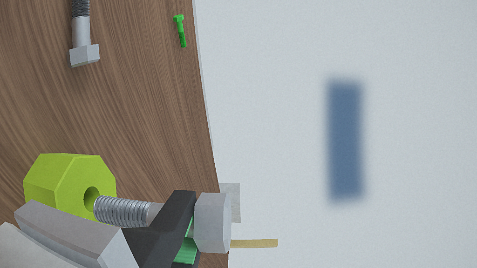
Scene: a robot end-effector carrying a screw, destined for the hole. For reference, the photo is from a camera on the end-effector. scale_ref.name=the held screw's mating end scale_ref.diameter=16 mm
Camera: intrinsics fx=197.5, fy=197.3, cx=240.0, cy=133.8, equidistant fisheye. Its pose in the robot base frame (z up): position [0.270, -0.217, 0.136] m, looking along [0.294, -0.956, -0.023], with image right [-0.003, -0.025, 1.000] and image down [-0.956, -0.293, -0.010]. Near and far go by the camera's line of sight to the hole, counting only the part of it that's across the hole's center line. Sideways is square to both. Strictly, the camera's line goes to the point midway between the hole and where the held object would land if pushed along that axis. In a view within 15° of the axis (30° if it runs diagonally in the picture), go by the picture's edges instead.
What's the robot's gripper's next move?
Shift the screw 4.4 mm up in the image and 6.5 mm away from the camera. Then guide it straight in.

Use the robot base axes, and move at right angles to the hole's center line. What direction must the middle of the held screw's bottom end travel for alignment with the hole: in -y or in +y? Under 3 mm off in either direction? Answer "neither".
-y

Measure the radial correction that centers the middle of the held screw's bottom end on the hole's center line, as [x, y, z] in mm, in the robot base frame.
[3.5, -7.0, 0.0]

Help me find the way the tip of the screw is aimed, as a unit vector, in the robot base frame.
[0.00, 0.00, -1.00]
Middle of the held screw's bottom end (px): (101, 208)
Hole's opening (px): (92, 199)
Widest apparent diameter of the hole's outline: 26 px
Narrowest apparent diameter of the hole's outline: 17 px
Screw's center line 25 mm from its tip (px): (137, 215)
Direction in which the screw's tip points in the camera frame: [-1.00, 0.01, 0.02]

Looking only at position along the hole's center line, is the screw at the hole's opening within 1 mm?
No
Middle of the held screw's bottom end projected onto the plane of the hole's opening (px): (84, 204)
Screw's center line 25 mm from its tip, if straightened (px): (137, 215)
